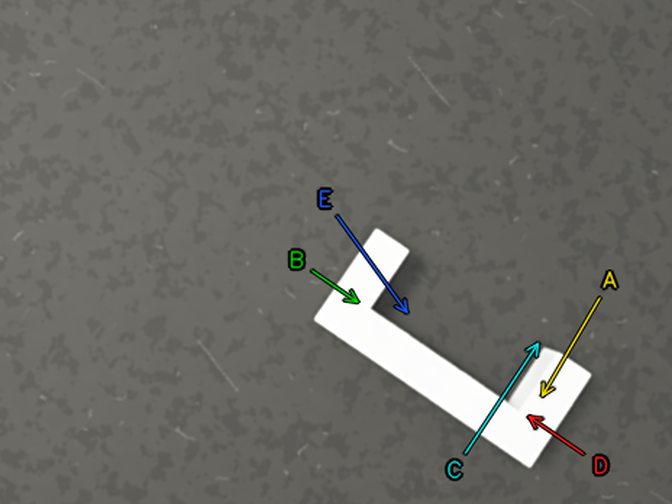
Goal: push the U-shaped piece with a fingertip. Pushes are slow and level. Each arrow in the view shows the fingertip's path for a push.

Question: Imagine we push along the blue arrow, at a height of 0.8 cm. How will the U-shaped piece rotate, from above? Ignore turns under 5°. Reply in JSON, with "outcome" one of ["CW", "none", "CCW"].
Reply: {"outcome": "none"}
